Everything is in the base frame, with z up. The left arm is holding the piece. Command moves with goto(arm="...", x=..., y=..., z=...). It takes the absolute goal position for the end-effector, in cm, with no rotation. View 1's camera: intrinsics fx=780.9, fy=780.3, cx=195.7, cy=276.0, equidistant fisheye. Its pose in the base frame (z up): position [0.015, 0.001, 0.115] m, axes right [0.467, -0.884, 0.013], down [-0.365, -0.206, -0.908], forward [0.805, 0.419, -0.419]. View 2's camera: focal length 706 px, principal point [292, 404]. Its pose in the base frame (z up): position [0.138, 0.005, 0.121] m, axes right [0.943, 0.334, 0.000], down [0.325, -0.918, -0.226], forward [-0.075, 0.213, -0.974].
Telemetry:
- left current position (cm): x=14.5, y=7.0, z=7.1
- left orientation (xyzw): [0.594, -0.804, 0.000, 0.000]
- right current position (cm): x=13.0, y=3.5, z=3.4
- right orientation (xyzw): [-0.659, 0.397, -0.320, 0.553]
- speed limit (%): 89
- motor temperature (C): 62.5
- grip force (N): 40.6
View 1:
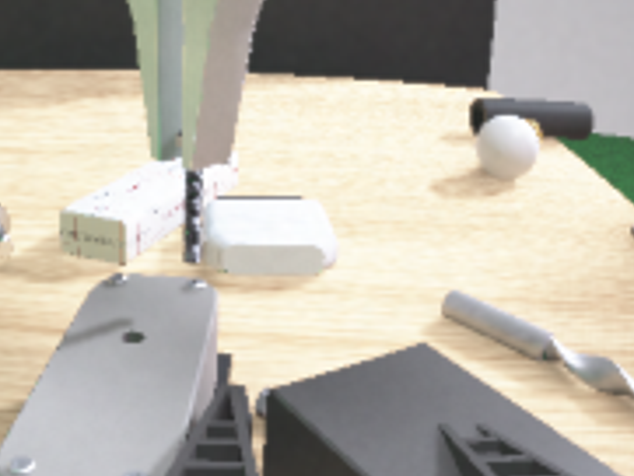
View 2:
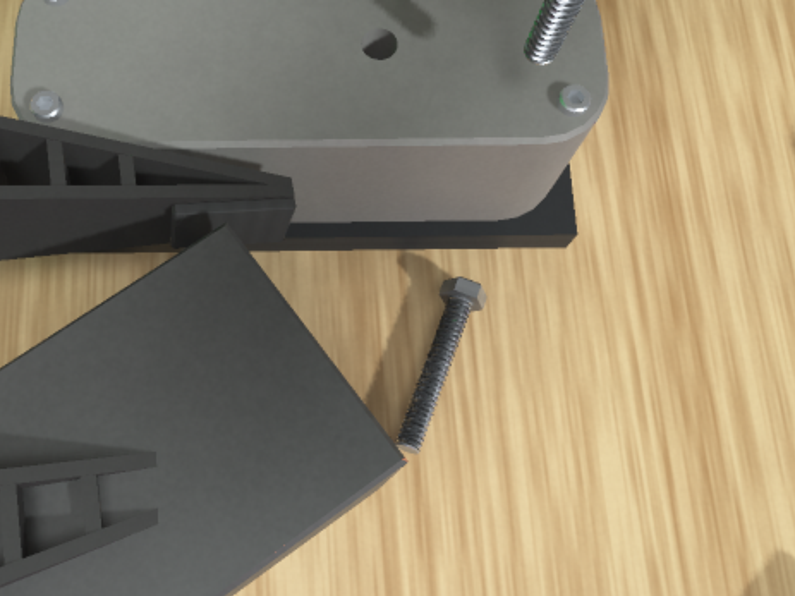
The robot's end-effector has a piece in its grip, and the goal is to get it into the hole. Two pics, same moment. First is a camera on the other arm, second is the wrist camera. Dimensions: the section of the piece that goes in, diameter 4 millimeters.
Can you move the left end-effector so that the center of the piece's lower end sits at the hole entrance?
goto(arm="left", x=12.6, y=7.3, z=6.1)
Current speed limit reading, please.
89%
